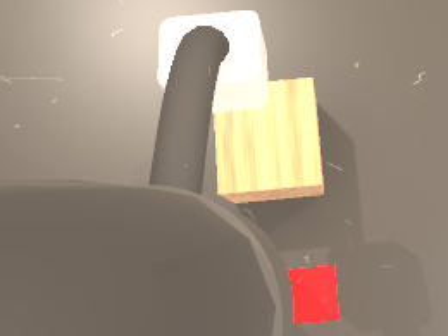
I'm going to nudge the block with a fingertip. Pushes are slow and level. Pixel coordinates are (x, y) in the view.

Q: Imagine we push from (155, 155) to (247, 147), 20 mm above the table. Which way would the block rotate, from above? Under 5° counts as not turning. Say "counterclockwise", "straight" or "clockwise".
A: straight
